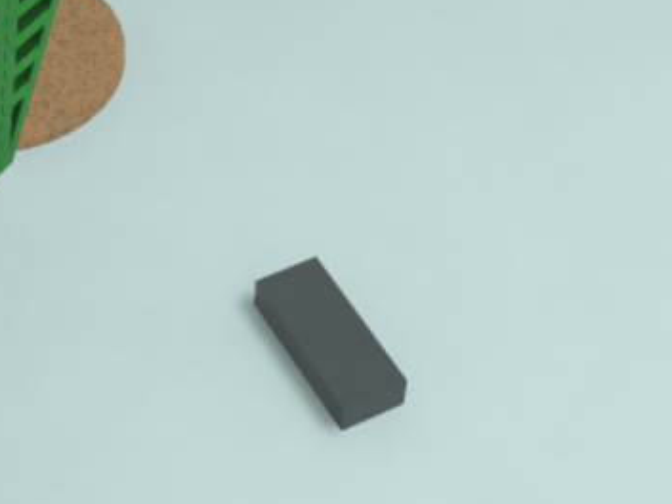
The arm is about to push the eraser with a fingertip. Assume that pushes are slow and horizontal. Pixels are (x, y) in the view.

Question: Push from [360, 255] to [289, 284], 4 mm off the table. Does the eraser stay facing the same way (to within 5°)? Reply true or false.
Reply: false
